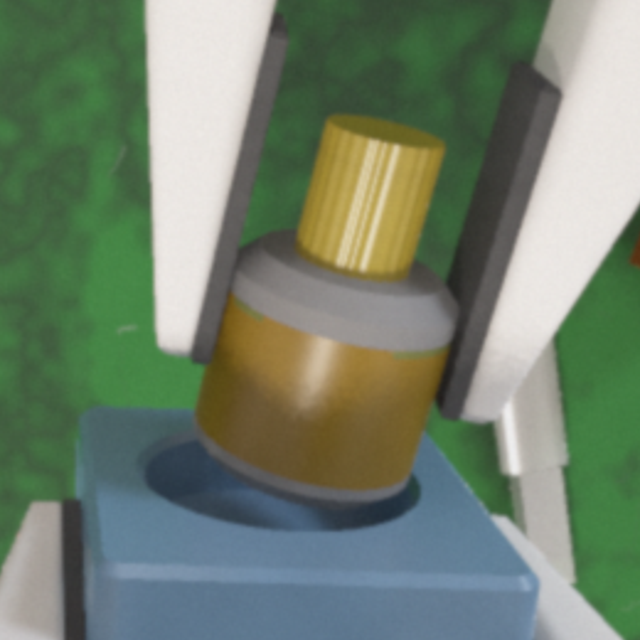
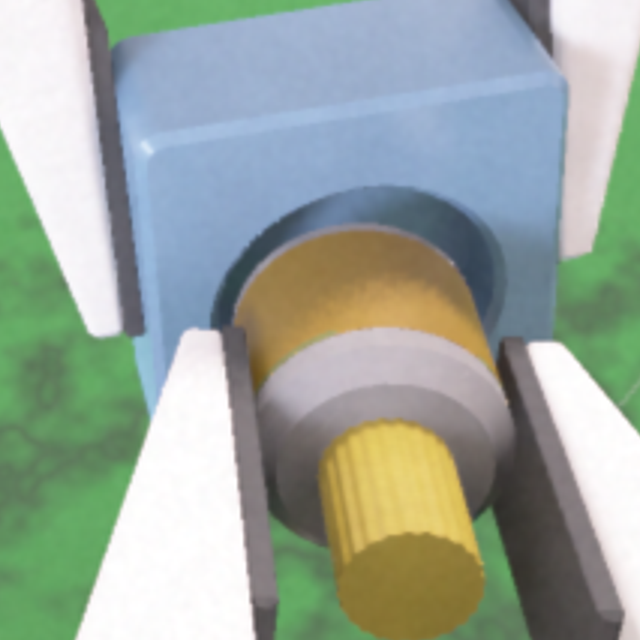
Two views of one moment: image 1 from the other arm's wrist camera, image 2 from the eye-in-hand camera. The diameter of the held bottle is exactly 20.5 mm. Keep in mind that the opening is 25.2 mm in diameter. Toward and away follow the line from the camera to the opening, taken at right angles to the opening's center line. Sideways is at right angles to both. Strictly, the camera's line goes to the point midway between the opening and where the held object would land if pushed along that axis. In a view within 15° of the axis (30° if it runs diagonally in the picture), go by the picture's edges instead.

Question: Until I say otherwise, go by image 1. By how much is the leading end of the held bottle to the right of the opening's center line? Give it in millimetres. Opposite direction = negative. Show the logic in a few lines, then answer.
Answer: Leading end at (294, 463), opening at (276, 473)
Gap along the axis ≈ 1.6 mm
Pushed straight in, it lands at (293, 479)
Its miss has a component of 17.0 px to the right
Scale that way ≈ 10.71 px/mm
Offset = 17.0 / 10.71 = 1.6 mm
Answer: 1.6
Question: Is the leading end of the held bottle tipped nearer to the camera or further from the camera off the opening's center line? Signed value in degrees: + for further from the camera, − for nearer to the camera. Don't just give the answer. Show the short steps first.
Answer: If it were straight, the held bottle would be seen about 69° from end-on
It's seen about 66° from end-on
Its tail end leans 69 - 66 = 3° nearer to the camera, so its leading end points further from the camera
Answer: 3
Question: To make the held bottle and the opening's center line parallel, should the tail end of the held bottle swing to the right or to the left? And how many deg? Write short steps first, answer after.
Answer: Leading end at (294, 463)
30 mm back along its center line: (378, 160)
If it were straight, that would be at (321, 148)
The difference has a component of 56.9 px to the right
At about 11.66 px/mm, that's 56.9 / 11.66 = 4.9 mm
Its tail end leans asin(4.9 / 30) = 9° that way, so its leading end points to the left
Answer: left, 9 deg
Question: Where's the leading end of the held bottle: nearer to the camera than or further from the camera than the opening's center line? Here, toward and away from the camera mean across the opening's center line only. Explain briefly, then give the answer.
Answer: Image 1: leading end at (294, 463), opening at (276, 473)
Image 2: leading end at (349, 310), opening at (359, 309)
Let g be the gap along the axis, d the offset away from image 1's camera, and s the offset to the right in image 1
s ≈ 1.6 mm
In image 1 it looks 1.1 mm out along the axis: 0.93 g + 0.36 d = 1.1
In image 2 it looks -0.8 mm across the axis (right is positive): -0.48 d - 0.88 s = -0.8
Solving: g = 1.7 mm, d = -1.3 mm
Answer: nearer
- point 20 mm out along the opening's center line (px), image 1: (293, 270)
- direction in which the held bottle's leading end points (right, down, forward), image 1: [-0.18, 0.92, 0.35]
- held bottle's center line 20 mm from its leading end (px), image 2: (384, 466)
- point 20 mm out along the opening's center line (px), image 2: (432, 476)
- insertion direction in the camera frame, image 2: [-0.13, -0.50, 0.85]
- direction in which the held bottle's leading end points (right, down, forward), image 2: [0.02, -0.43, 0.90]
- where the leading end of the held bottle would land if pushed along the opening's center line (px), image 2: (344, 298)
